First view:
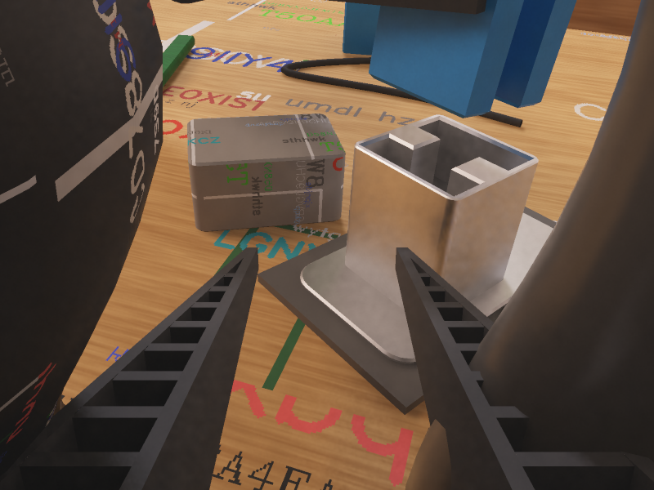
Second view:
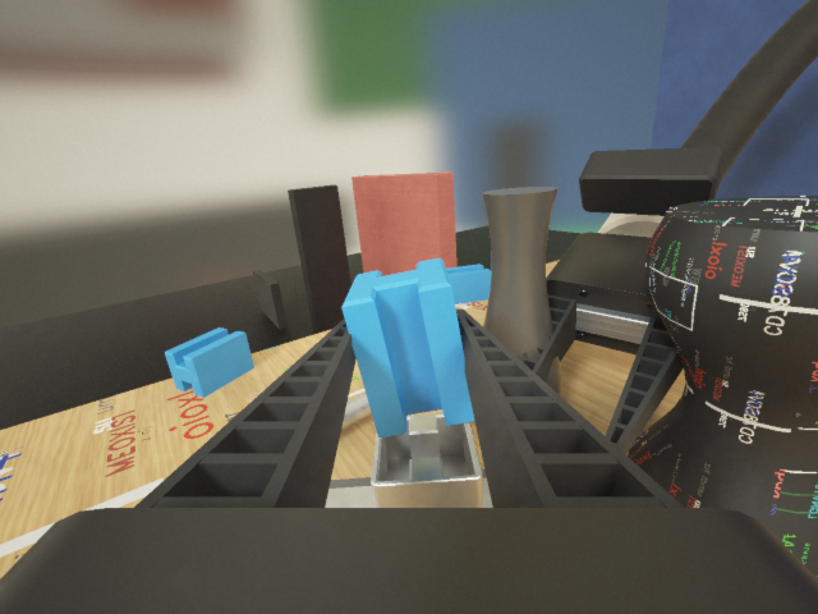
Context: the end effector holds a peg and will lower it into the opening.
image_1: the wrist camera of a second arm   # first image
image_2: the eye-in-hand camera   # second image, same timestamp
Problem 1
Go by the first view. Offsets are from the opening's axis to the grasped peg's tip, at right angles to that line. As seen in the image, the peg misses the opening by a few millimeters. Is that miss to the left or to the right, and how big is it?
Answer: To the left, 1.0 mm
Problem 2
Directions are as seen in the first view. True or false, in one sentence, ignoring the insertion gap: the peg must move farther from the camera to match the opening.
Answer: True, it must move farther from the camera.
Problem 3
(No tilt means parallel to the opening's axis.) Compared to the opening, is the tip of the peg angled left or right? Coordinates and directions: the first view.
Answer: Left.
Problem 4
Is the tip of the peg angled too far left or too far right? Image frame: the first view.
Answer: Too far left
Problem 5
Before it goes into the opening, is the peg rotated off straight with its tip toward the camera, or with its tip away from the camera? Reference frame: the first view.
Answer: It's rotated with its tip toward the camera.
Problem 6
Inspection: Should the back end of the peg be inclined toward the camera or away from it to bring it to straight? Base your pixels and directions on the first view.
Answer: The back end should be inclined 5.4° toward the camera.
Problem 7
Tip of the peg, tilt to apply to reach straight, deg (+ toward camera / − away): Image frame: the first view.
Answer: -5.4°
